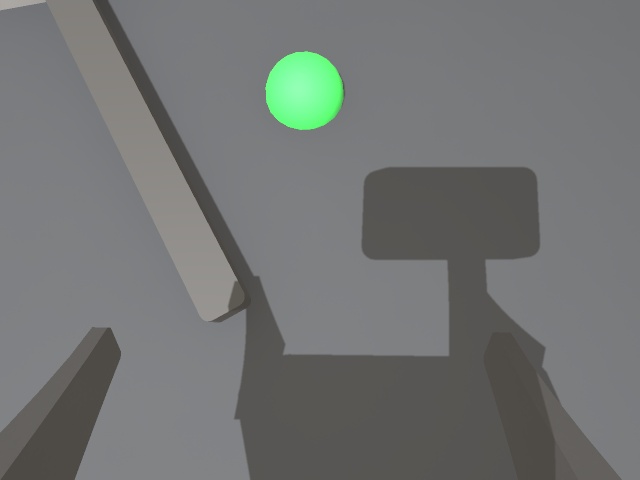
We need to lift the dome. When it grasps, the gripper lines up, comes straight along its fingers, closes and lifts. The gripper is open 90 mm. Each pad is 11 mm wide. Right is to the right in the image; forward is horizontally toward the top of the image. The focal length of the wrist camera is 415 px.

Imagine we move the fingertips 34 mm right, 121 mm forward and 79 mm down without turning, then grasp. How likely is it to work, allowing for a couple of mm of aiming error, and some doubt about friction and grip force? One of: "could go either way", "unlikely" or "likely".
unlikely

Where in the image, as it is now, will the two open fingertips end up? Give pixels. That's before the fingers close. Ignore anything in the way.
[288, 86] and [470, 88]

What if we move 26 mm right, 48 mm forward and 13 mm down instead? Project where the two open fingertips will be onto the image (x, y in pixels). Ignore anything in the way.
[241, 174] and [543, 179]

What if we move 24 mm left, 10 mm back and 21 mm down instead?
[62, 374] and [378, 377]

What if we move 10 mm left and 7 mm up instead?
[54, 340] and [454, 344]

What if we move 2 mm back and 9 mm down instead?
[131, 346] and [474, 351]

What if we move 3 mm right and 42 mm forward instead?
[145, 177] and [485, 182]

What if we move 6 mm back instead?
[114, 365] and [490, 370]

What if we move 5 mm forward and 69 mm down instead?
[197, 326] and [418, 328]
